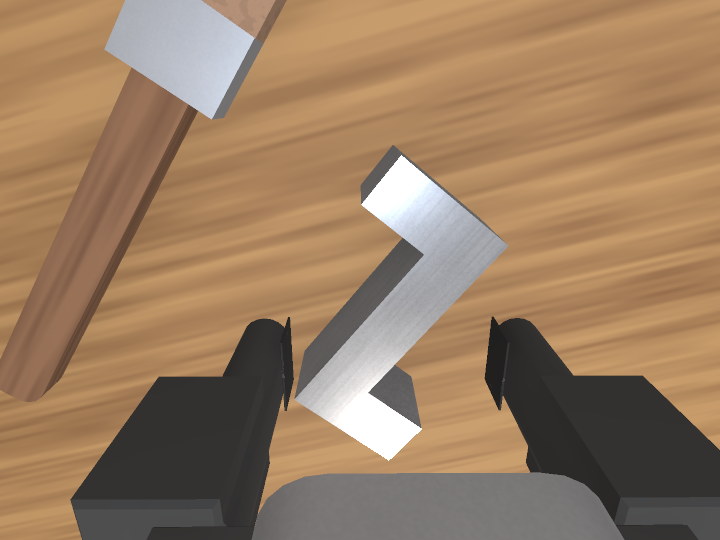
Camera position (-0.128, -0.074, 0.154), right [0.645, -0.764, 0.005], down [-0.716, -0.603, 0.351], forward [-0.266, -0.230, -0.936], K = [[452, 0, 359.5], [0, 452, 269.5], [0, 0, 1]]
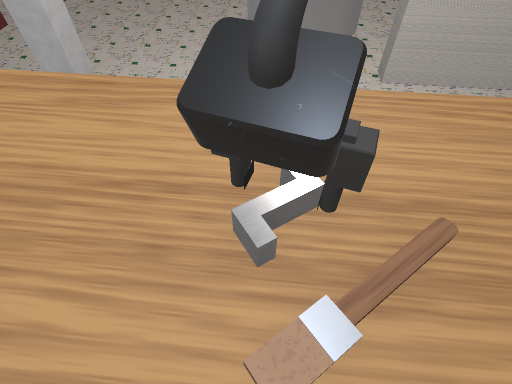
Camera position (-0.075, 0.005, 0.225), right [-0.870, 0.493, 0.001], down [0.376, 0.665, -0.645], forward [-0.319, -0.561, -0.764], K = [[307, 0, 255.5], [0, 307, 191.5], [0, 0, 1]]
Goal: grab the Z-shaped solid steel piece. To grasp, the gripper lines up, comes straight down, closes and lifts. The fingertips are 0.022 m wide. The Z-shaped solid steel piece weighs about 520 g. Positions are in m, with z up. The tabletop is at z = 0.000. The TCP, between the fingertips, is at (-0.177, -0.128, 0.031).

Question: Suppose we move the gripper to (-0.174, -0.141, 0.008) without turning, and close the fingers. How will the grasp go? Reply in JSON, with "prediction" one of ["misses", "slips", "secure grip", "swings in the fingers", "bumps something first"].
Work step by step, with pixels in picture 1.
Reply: Open fingertips: (333, 331) and (500, 331)
Their height above the table: 0.008 m
Way in: a finger hits the Z-shaped solid steel piece at (306, 385).
Answer: {"prediction": "bumps something first"}

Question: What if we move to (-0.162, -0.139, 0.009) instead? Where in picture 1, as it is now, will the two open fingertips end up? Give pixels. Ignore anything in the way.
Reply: (349, 306) and (522, 306)

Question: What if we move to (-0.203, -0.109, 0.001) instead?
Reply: (220, 326) and (381, 326)

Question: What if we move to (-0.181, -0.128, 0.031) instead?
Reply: (283, 358) and (477, 358)

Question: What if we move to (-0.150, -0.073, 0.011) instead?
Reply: (210, 157) and (408, 157)

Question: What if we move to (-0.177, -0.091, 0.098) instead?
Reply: (35, 439) and (435, 437)

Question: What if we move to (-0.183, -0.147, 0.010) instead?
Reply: (330, 360) and (496, 360)
